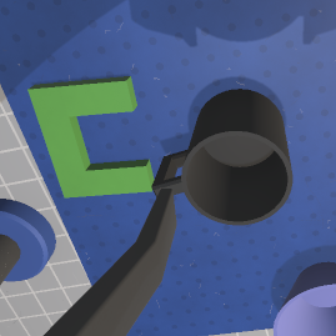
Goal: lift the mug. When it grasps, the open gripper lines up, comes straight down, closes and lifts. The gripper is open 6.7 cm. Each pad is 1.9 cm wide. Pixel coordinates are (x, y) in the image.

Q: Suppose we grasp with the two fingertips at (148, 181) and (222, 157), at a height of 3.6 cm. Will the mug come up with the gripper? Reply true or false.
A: true
